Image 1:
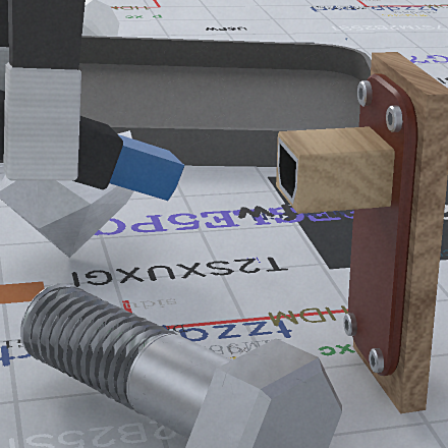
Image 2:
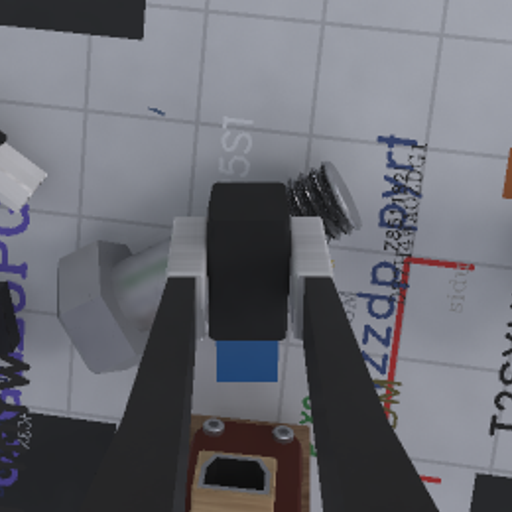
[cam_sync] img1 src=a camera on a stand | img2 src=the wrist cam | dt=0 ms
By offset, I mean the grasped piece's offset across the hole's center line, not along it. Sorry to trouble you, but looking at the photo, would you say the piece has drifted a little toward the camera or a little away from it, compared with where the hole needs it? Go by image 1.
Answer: away
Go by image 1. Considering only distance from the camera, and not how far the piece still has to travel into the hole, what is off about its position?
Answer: It is too far from the camera
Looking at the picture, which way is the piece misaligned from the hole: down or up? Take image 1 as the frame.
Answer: Up
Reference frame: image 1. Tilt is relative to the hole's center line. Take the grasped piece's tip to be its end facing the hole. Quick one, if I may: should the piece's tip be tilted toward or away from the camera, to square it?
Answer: Toward
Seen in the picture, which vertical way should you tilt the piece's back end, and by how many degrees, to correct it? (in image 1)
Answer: Down, 20°
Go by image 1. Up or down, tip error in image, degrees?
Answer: Down 20°
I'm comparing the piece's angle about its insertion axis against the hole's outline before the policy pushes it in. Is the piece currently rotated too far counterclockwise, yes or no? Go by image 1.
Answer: Yes.
